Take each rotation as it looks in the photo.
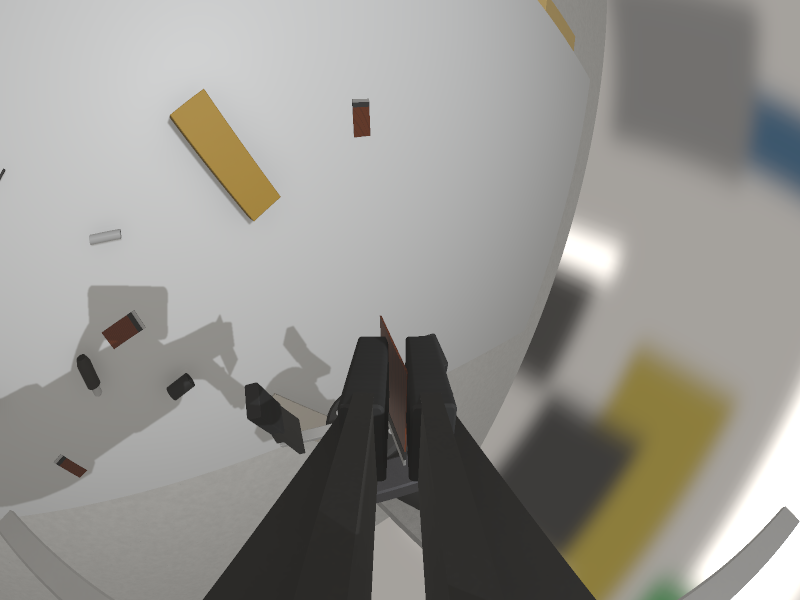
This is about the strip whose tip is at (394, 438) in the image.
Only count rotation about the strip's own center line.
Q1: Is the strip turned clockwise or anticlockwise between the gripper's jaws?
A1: anticlockwise

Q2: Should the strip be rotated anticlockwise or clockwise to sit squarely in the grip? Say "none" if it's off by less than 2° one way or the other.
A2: clockwise
